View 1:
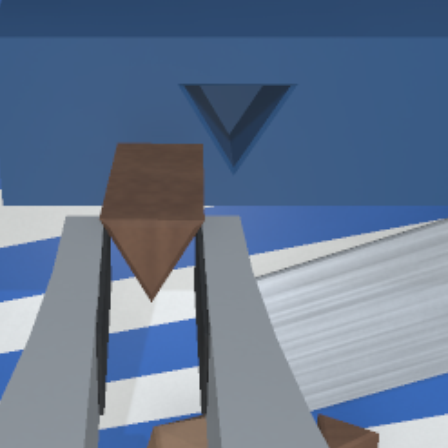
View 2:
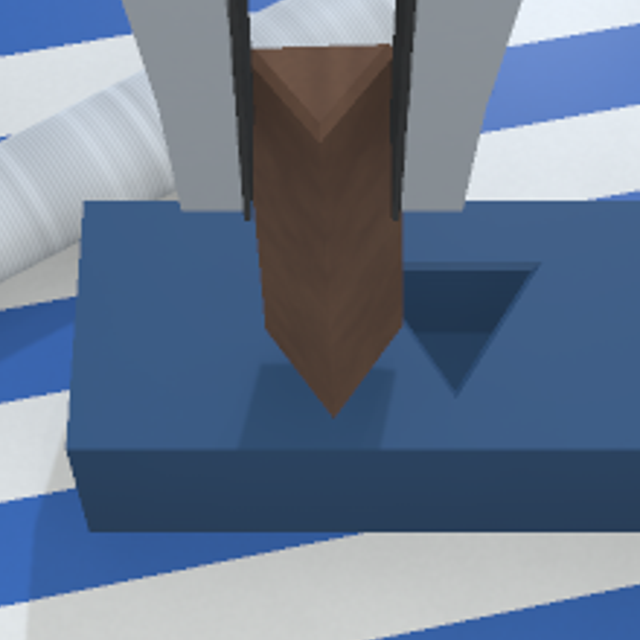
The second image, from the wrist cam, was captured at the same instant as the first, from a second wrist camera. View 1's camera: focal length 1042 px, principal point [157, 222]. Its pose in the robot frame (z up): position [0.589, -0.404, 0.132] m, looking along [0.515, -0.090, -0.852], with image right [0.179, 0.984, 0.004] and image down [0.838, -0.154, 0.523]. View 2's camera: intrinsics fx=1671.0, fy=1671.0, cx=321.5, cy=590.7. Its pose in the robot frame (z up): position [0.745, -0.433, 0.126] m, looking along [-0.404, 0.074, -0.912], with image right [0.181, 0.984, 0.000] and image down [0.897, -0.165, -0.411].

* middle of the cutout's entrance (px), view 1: [236, 115]
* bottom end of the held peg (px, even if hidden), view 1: [160, 165]
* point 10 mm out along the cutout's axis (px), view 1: [241, 146]
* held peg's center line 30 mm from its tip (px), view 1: [152, 241]
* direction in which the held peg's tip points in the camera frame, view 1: [0.04, -0.36, 0.93]
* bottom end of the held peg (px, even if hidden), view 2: [334, 362]
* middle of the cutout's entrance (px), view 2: [452, 306]
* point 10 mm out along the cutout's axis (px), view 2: [460, 243]
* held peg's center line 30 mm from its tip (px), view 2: [321, 101]
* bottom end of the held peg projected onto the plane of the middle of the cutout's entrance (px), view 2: [334, 373]
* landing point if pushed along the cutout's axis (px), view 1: [160, 159]
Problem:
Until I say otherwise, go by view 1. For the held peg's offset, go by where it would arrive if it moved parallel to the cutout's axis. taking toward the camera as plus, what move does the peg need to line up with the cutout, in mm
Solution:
+6.4 mm
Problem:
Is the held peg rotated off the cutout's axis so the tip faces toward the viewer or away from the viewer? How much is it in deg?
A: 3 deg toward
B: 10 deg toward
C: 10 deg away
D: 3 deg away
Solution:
C
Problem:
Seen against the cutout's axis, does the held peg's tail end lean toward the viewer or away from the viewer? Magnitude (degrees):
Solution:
toward, 10 deg
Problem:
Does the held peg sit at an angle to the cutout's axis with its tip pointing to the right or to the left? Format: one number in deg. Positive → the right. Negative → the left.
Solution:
1
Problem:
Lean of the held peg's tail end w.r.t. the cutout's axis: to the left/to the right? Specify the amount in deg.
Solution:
left, 1 deg
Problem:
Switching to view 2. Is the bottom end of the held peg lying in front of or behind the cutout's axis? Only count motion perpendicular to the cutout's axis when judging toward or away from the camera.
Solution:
in front
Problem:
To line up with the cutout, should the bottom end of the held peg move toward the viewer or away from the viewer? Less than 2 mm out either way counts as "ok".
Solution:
away
